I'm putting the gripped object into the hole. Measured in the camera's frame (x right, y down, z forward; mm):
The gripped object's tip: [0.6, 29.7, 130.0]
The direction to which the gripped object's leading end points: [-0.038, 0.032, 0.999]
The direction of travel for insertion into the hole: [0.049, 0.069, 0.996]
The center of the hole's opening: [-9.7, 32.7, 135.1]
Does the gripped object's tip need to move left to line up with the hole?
yes
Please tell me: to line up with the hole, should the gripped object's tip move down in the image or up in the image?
down
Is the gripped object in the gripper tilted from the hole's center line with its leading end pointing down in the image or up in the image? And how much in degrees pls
2 degrees up
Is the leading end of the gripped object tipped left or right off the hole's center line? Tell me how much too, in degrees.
5 degrees left
